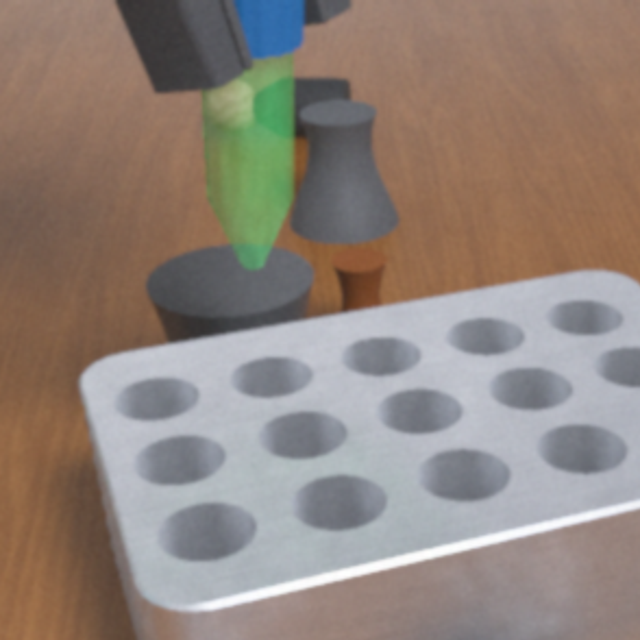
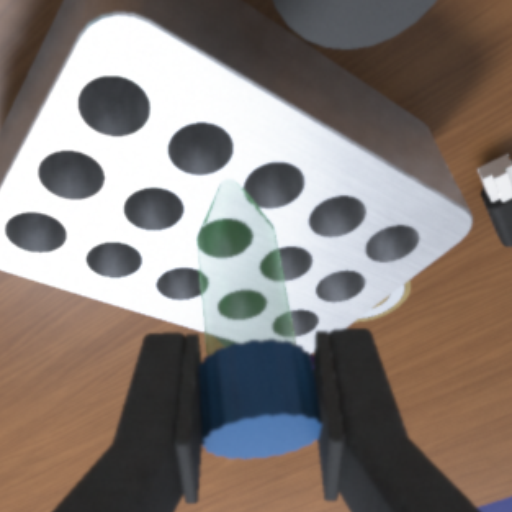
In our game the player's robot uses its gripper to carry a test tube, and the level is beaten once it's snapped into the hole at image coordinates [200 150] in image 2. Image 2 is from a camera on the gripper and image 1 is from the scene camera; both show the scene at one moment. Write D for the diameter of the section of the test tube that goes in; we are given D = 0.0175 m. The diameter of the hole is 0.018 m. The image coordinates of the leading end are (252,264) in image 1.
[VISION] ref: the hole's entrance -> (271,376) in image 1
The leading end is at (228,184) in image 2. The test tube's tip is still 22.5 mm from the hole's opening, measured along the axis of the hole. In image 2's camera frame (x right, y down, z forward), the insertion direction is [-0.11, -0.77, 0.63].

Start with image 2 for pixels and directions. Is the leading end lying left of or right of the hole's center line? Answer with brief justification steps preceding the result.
Leading end at (228,184), hole at (200,150)
Gap along the axis ≈ 22.5 mm
Pushed straight in, it lands at (219,125)
Its miss has a component of 22.1 px right
Scale that way ≈ 3.83 px/mm
Offset = 22.1 / 3.83 = 5.8 mm
So: right

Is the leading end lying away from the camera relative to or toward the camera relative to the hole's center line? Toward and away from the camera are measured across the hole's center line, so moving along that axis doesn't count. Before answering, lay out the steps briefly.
Image 2: leading end at (228,184), hole at (200,150)
Image 1: leading end at (252,264), hole at (271,376)
Let g be the gap along the axis, d the offset away from image 2's camera, and s the offset to the right in image 2
s ≈ 5.8 mm
In image 2 it looks 8.5 mm out along the axis: 0.62 g + 0.78 d - 0.02 s = 8.5
In image 1 it looks 23.9 mm out along the axis: 0.87 g - 0.31 d + 0.38 s = 23.9
Solving: g = 22.5 mm, d = -6.8 mm
So: toward

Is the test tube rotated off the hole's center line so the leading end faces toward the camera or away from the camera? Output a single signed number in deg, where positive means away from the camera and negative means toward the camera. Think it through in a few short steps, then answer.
Leading end at (228,184)
50 mm back along its center line: (255,381)
If it were straight, that would be at (255,369)
The difference has a component of 12.3 px away from the camera
At about 2.75 px/mm, that's 12.3 / 2.75 = 4.5 mm
Its back end leans asin(4.5 / 50) = 5° that way, so its leading end points toward the camera
So: -5
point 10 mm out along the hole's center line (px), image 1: (267,335)
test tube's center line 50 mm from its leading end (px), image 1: (245,22)
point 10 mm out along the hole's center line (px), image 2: (203,174)
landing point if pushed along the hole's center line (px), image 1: (262,357)
